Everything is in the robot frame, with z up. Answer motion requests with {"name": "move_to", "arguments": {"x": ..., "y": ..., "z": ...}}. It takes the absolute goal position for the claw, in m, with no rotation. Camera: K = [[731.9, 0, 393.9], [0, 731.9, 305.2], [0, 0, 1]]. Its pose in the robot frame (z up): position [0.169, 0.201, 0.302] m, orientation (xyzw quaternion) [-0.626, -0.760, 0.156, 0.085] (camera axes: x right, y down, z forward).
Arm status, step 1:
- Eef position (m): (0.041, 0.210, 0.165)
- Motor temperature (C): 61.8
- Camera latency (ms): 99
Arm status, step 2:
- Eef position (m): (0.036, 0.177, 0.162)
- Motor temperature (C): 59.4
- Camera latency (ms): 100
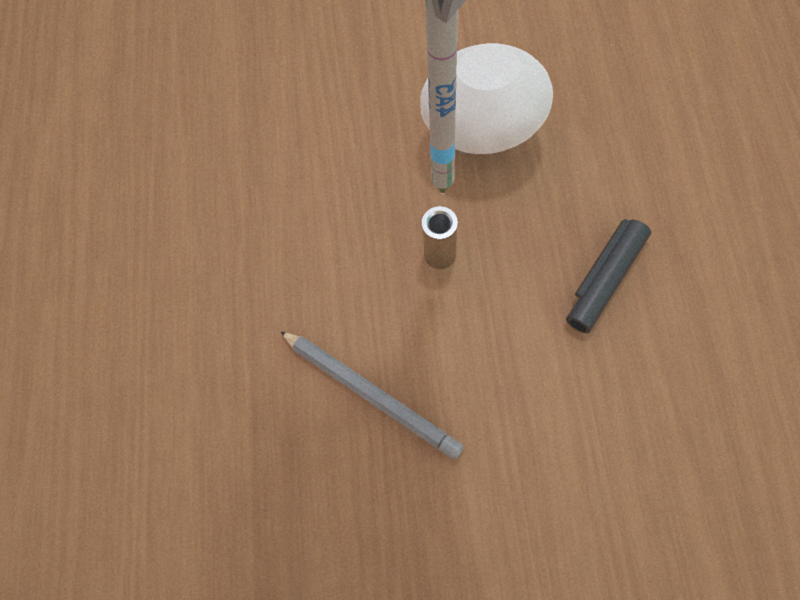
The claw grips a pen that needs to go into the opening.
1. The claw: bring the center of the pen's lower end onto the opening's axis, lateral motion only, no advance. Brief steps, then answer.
Now at (0.036, 0.177, 0.162)
Move by (-0.001, -0.002, 0.000)
x: 0.036 - 0.001 = 0.035
y: 0.177 - 0.002 = 0.175
z: 0.162 + 0.000 = 0.162
So: {"name": "move_to", "arguments": {"x": 0.035, "y": 0.175, "z": 0.162}}

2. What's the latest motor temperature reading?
59.4 C

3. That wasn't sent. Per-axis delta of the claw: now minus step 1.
(-0.005, -0.033, -0.003)
